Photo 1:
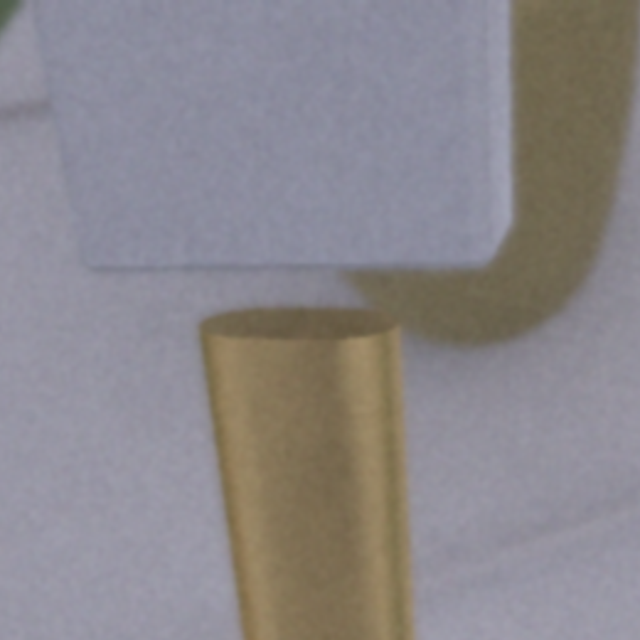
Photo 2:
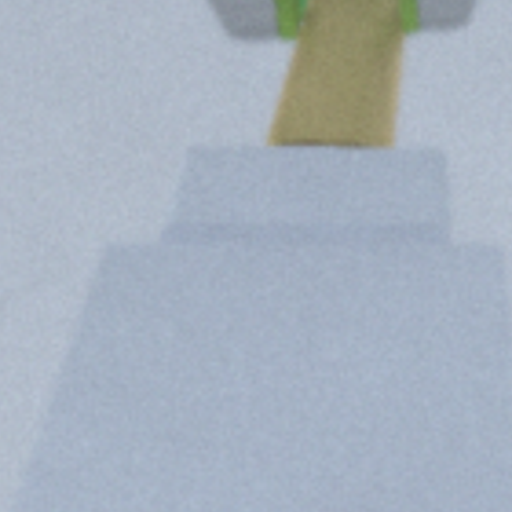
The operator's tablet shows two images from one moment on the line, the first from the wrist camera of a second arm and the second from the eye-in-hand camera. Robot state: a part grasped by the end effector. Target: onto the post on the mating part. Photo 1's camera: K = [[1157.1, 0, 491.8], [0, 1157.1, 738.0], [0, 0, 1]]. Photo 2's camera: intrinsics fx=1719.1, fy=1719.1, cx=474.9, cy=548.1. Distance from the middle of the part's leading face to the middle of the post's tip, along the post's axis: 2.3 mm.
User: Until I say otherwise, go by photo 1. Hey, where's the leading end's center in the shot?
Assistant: (315, 247)
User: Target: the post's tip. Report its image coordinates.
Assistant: (299, 322)
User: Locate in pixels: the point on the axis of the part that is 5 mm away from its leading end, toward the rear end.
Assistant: (303, 116)
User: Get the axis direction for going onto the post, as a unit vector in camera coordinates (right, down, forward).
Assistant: [0.01, 0.83, 0.55]
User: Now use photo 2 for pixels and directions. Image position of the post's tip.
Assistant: (323, 181)
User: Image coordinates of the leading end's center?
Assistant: (319, 244)
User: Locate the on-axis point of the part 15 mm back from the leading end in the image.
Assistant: (306, 356)
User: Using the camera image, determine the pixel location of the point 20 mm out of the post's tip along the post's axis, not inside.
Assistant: (298, 308)
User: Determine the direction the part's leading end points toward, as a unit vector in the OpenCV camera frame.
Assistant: [-0.03, -0.57, 0.82]
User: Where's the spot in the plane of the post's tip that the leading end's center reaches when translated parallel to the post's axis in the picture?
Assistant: (322, 231)
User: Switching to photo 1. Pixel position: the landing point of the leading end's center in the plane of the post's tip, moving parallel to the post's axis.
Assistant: (320, 303)
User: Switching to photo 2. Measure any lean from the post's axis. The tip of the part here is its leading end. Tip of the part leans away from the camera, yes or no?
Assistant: No
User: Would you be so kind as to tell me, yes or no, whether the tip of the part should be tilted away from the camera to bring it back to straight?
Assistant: Yes
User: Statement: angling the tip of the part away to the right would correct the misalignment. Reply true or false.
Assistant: true
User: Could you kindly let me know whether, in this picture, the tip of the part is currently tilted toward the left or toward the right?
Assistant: The tip is tilted toward the left.
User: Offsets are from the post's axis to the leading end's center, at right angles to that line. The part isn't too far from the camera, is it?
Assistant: Yes, it is.
